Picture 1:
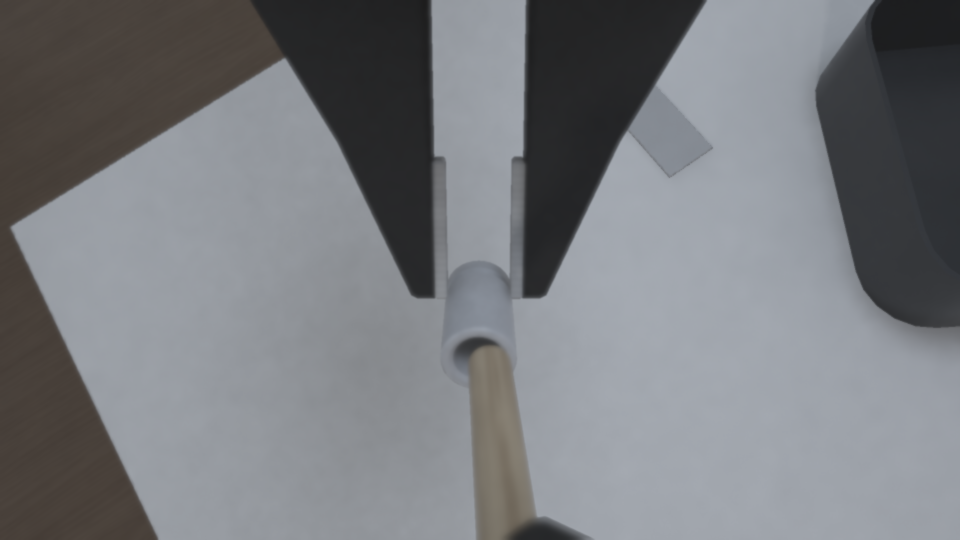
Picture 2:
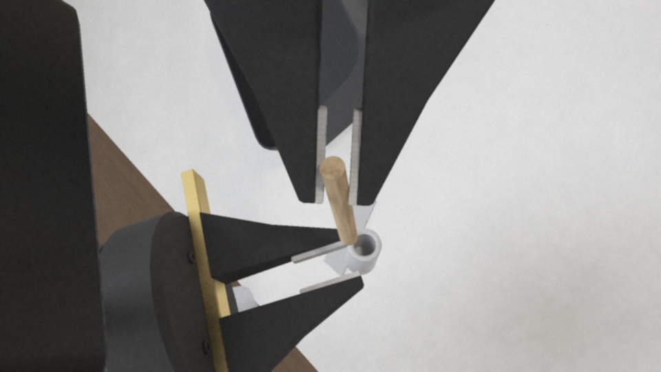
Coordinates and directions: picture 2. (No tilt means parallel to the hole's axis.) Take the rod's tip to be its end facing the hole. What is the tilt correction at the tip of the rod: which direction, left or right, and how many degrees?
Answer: Left, 7°

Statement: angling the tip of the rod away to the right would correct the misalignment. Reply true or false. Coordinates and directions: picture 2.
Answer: false

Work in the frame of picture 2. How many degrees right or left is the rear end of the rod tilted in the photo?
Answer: 7° left.

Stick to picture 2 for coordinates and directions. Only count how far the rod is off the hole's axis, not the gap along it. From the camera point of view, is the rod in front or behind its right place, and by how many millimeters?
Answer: In front, 1.4 mm

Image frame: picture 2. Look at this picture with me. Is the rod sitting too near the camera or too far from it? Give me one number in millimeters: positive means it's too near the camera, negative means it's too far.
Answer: +1.4 mm

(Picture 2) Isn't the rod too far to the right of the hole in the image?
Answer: No
